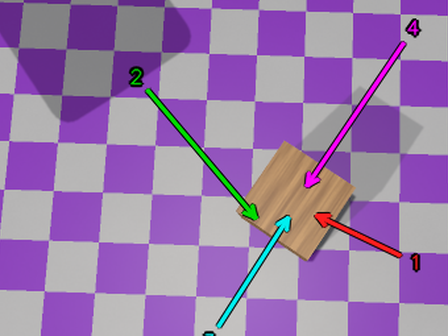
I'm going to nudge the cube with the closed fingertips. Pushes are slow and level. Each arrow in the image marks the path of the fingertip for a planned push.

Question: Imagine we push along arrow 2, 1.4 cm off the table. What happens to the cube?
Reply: It slides, and turns counterclockwise by about 40° (seen from above).
